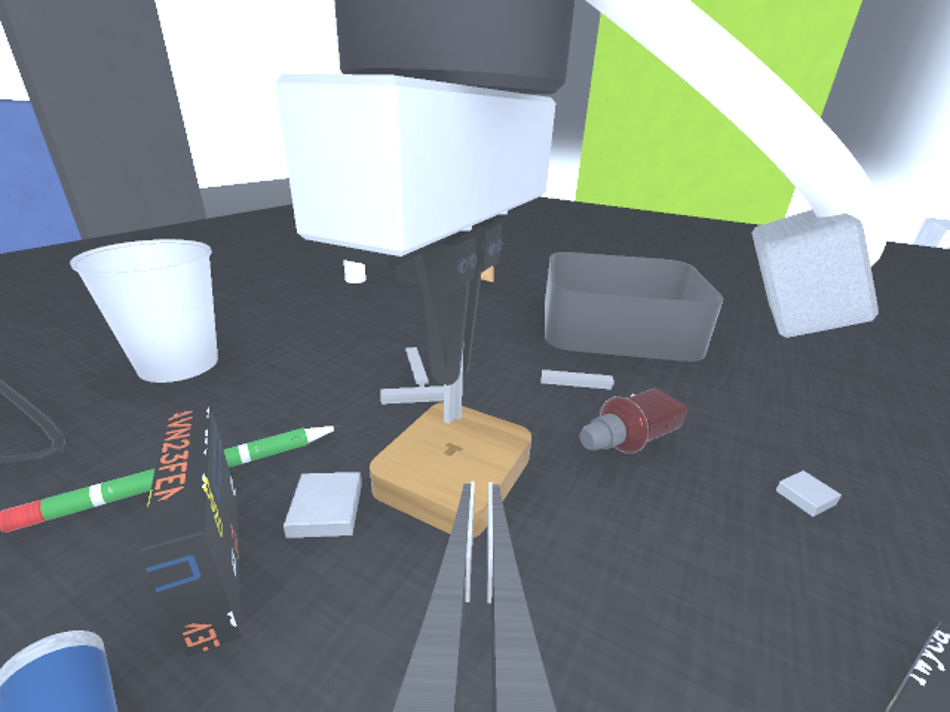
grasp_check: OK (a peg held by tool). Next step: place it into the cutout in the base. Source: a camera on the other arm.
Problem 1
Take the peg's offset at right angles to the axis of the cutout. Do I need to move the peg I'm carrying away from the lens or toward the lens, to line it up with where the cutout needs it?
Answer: I need to move it toward the lens.
